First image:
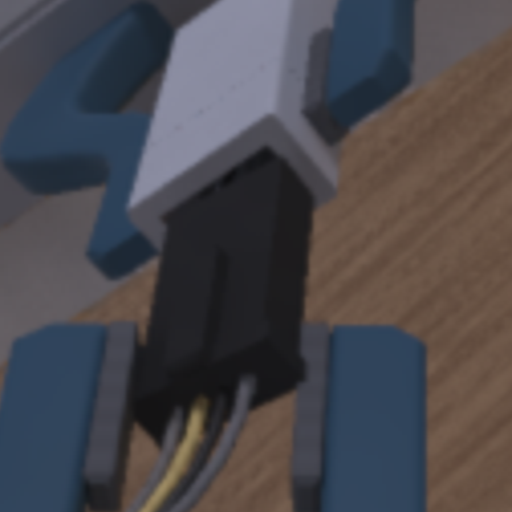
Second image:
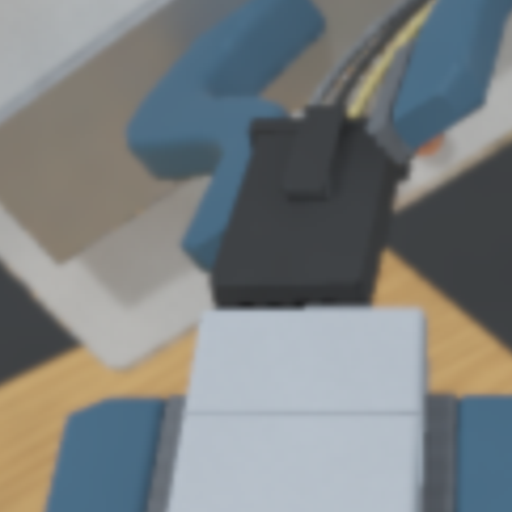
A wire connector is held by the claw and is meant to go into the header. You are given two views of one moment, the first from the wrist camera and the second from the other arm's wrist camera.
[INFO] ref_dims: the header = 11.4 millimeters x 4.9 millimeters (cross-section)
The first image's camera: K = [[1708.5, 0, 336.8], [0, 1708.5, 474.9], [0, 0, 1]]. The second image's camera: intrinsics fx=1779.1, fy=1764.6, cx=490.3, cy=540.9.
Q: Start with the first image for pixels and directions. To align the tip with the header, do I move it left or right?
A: left
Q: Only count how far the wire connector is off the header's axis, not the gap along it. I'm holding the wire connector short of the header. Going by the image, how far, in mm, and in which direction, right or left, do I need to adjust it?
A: 1 mm, left
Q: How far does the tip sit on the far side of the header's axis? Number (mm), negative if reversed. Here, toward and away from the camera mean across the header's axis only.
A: -2
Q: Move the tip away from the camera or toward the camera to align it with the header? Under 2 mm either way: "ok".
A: away
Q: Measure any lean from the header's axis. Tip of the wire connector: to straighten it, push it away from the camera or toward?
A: Away
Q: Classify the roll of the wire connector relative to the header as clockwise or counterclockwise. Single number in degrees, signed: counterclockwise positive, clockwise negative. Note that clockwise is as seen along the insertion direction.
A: -4
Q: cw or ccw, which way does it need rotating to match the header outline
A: ccw
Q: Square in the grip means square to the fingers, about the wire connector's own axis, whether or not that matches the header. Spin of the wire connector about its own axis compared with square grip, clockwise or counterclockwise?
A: counterclockwise
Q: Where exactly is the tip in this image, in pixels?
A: (241, 204)
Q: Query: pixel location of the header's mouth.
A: (231, 203)
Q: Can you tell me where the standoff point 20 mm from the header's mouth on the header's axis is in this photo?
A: (207, 338)
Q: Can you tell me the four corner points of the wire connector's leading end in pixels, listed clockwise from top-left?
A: (168, 214), (282, 152), (315, 194), (202, 253)
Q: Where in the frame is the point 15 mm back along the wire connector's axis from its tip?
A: (223, 325)
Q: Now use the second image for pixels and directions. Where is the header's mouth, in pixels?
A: (318, 357)
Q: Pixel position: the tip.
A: (287, 307)
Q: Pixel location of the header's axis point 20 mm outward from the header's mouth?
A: (335, 185)
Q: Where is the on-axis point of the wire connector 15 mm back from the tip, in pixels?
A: (318, 194)
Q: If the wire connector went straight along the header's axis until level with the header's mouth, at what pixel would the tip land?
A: (283, 347)
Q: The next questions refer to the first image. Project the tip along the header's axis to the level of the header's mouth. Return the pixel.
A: (246, 178)
